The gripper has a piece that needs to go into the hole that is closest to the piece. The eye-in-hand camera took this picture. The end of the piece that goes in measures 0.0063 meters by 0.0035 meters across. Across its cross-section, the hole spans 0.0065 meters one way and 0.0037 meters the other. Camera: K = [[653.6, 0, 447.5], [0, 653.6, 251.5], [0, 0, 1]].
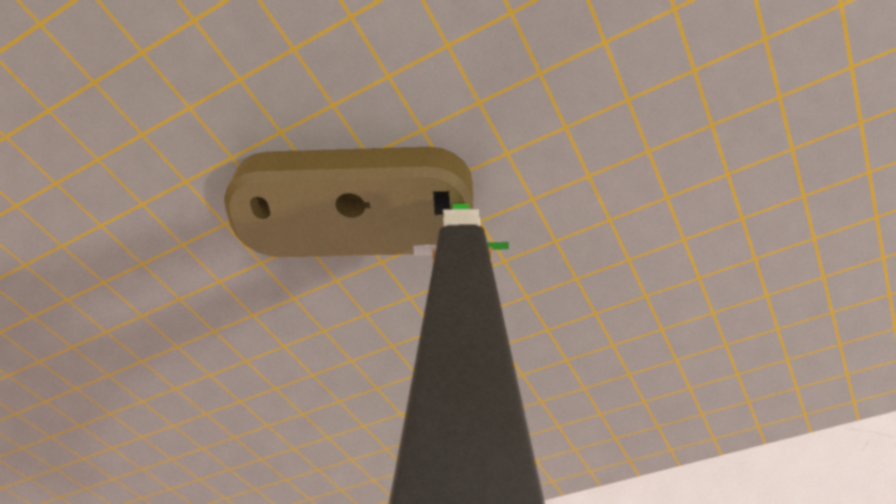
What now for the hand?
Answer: Tilt the piece's tail end 4° farther from the camera, pivoting on its tip. Shift the piece 4 mm left and 2 mm closer to the camera. Then slide it straight in.
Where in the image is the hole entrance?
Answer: (441, 203)
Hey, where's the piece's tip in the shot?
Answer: (461, 213)
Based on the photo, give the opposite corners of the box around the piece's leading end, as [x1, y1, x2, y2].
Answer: [454, 203, 467, 223]
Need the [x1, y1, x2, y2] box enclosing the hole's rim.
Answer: [432, 190, 450, 215]
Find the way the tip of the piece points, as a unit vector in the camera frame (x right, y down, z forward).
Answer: [0.01, -0.58, 0.82]
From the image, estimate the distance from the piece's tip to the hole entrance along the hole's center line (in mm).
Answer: 1 mm
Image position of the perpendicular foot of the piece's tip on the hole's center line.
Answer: (441, 204)
